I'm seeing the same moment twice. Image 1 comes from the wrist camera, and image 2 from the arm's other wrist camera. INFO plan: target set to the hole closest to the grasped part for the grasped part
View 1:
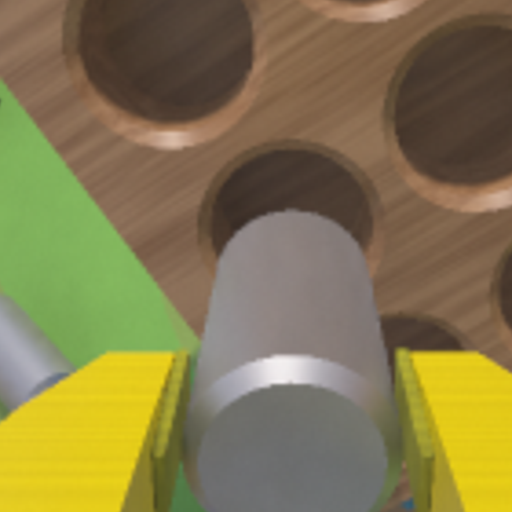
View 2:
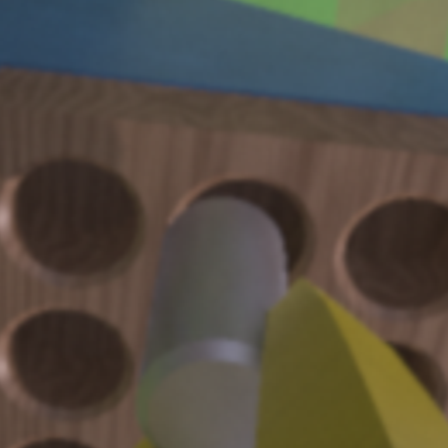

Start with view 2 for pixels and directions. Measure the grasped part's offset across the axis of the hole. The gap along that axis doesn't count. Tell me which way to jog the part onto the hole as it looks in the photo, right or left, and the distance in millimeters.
Right, 3.8 millimeters
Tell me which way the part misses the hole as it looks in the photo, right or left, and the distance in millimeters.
Left, 3.8 millimeters
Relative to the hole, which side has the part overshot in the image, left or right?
Left
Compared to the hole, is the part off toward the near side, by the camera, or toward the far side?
Toward the near side, 2.8 mm.
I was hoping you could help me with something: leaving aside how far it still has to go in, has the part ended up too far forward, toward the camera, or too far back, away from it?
forward
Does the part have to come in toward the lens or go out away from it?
out
